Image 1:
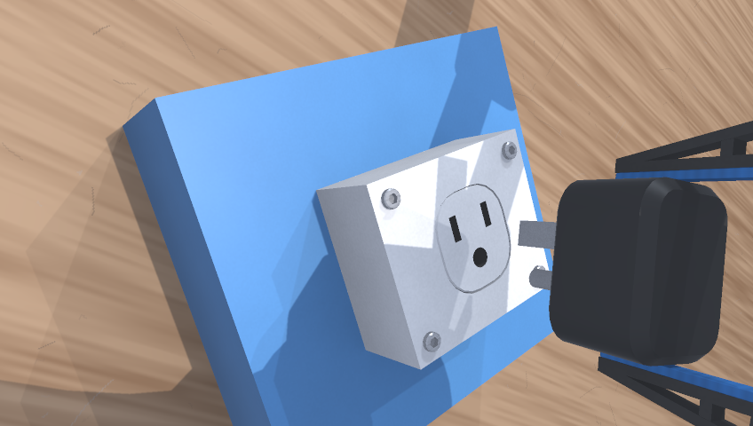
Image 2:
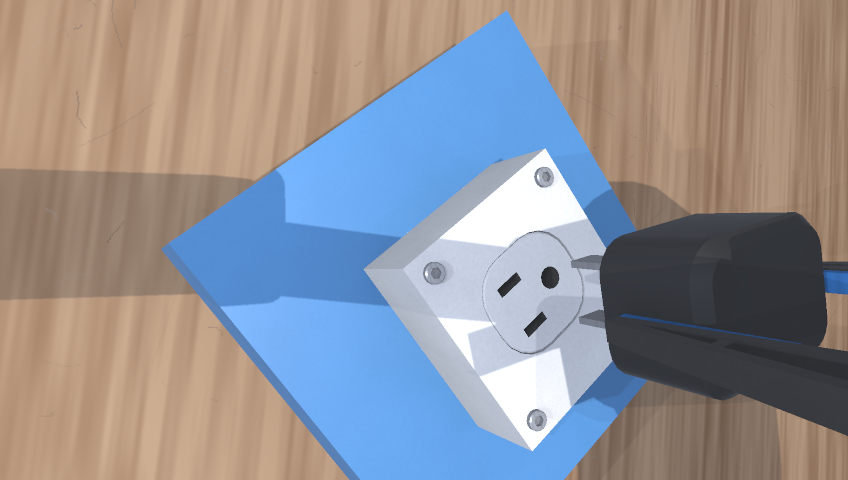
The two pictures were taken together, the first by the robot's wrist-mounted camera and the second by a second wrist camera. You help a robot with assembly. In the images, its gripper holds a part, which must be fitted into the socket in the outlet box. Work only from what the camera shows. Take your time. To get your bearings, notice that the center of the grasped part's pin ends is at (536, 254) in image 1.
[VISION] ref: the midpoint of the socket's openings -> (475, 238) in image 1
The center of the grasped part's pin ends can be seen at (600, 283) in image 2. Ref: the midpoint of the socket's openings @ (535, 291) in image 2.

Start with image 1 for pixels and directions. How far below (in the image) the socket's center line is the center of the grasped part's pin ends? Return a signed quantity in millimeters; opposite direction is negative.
3.7
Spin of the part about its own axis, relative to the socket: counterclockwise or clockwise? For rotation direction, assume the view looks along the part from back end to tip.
clockwise
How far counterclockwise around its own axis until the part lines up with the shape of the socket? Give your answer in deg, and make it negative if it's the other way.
25
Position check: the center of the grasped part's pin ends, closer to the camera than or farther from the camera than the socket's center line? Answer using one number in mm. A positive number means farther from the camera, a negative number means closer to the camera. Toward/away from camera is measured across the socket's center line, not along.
1.7
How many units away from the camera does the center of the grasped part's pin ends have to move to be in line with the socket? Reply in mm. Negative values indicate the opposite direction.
-1.7
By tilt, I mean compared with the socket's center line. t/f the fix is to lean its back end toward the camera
false
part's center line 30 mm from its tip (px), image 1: (645, 268)
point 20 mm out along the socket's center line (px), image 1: (531, 240)
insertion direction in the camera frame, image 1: [-0.57, 0.02, 0.82]
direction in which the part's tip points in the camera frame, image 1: [-0.49, -0.03, 0.87]
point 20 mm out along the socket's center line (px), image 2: (588, 294)
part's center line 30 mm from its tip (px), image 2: (723, 297)
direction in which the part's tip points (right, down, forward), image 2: [-0.49, -0.03, 0.87]
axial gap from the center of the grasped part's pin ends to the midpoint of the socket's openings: 20.3 mm
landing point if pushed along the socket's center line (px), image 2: (545, 281)
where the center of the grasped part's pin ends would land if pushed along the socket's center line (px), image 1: (478, 251)
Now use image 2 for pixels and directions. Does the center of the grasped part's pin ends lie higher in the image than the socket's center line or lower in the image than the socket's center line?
higher
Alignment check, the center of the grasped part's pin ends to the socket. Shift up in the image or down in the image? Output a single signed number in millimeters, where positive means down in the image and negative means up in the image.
2.7
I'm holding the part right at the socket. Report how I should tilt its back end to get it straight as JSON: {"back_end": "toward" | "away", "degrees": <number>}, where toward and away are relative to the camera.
{"back_end": "toward", "degrees": 4}
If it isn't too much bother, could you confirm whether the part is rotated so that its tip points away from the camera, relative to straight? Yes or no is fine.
No
